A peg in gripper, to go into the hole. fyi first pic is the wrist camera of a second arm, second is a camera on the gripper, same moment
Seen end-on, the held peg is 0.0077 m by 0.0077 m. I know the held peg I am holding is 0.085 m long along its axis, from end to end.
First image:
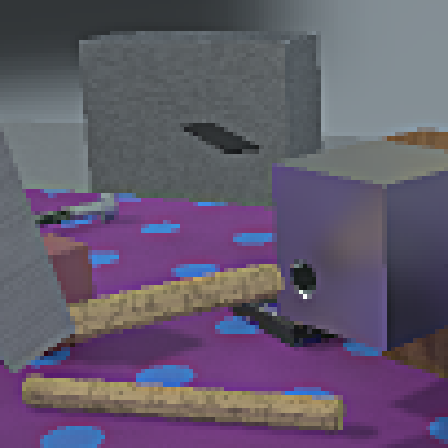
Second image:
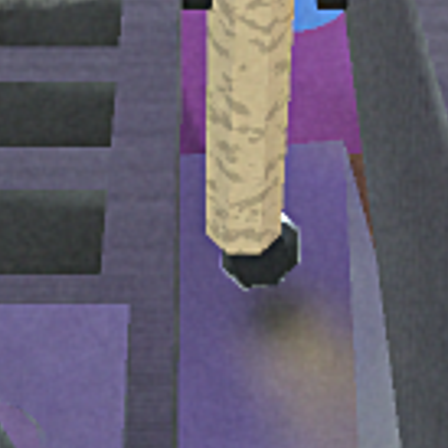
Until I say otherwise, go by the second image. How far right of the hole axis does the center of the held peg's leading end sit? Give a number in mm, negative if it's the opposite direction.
-0.7

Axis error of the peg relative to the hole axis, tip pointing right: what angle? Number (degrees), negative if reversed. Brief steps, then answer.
Tip at (242, 220)
30 mm back along its center line: (248, 48)
If it were straight, that would be at (182, 47)
The difference has a component of 62.6 px right
At about 10.72 px/mm, that's 62.6 / 10.72 = 5.8 mm
Its back end leans asin(5.8 / 30) = 11° that way, so its tip points left
Answer: -11

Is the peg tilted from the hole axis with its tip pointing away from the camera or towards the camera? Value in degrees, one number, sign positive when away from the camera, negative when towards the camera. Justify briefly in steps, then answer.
Tip at (242, 220)
30 mm back along its center line: (248, 48)
If it were straight, that would be at (182, 47)
The difference has a component of 19.8 px towards the camera
At about 8.85 px/mm, that's 19.8 / 8.85 = 2.2 mm
Its back end leans asin(2.2 / 30) = 4° that way, so its tip points away from the camera
Answer: 4

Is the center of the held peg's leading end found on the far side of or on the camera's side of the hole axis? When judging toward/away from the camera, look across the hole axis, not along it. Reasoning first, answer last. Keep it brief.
The second image: tip at (242, 220), hole at (259, 248)
The first image: tip at (275, 278), hole at (303, 278)
Let g be the gap along the axis, d the offset away from the second image's camera, and s the offset to the right in the second image
s ≈ -0.7 mm
In the second image it looks 3.1 mm out along the axis: 0.52 g + 0.85 d = 3.1
In the first image it looks 6.3 mm out along the axis: 0.76 g + 0.07 d + 0.64 s = 6.3
Solving: g = 9.1 mm, d = -1.9 mm
Answer: camera's side
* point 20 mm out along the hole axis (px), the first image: (241, 298)
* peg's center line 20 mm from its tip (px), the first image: (200, 294)
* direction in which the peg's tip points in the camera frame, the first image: [0.86, -0.24, 0.45]
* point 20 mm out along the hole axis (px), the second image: (223, 143)
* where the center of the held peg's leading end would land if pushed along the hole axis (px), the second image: (258, 266)
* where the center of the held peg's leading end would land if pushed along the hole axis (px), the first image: (303, 270)
